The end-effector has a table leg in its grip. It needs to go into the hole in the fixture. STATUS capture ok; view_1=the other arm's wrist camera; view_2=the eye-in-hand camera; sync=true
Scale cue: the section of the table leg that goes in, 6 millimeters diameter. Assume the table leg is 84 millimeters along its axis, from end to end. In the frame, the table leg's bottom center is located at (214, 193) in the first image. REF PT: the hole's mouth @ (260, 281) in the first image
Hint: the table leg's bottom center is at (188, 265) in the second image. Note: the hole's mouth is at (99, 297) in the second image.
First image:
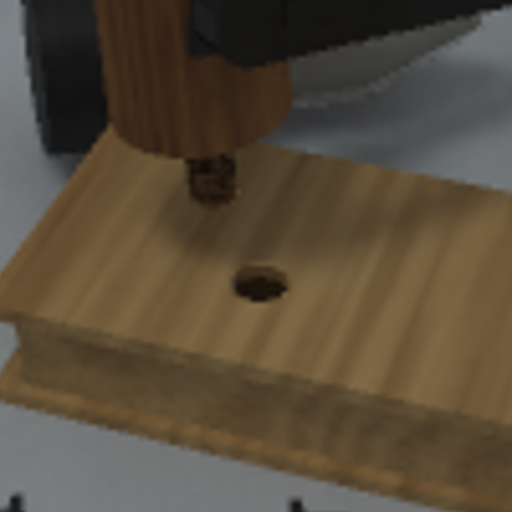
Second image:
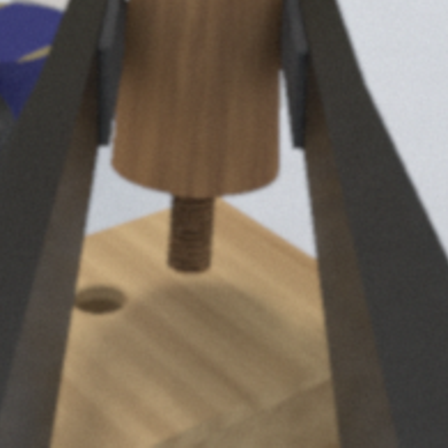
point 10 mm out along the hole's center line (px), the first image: (260, 213)
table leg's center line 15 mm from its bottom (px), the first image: (199, 91)
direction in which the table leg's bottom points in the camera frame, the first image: [0.13, 0.75, 0.65]
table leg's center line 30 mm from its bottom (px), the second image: (203, 38)
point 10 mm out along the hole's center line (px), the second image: (100, 227)
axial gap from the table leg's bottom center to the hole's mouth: 0.0055 m
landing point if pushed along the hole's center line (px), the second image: (187, 304)
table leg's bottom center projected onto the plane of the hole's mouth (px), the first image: (214, 229)
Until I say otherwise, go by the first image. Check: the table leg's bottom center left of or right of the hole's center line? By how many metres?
left, 0.0055 m
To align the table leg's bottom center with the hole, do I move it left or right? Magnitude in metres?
right, 0.0055 m
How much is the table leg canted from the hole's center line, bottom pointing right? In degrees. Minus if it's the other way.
+6
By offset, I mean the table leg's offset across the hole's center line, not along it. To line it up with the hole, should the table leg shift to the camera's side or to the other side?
the camera's side
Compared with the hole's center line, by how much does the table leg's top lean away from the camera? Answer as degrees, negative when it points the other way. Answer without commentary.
-2
